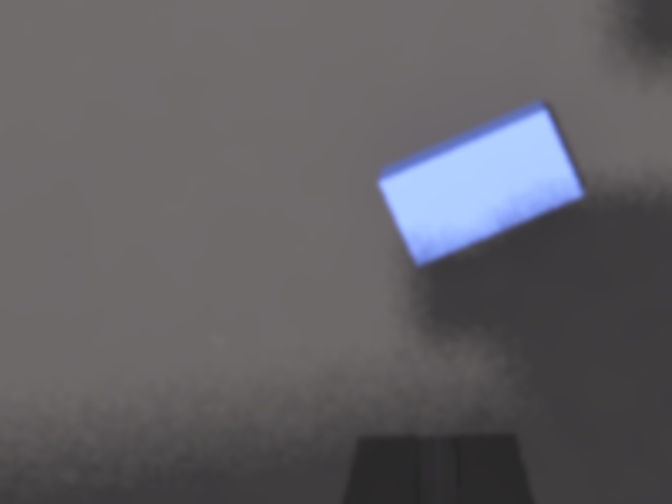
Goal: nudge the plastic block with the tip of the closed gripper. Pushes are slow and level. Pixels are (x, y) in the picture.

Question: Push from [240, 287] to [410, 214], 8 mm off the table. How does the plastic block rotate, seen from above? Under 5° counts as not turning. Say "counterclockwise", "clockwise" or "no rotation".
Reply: no rotation
